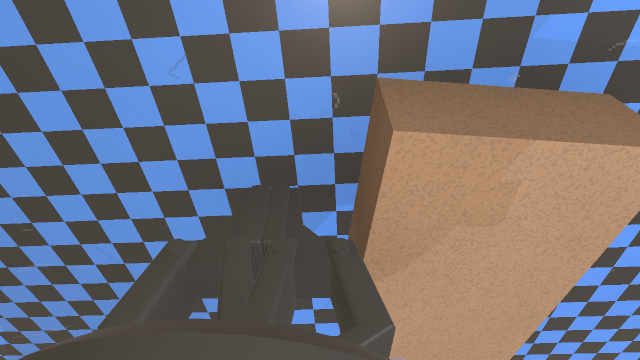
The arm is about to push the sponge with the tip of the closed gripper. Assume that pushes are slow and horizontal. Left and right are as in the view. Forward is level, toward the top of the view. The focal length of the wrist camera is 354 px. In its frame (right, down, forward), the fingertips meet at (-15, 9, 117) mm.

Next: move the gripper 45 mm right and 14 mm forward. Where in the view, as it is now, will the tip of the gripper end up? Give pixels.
(417, 173)

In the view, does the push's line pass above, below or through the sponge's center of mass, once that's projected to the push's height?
Above it

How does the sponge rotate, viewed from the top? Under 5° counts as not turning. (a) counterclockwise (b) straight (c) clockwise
c

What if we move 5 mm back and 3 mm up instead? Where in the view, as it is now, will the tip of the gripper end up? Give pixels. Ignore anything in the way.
(273, 222)
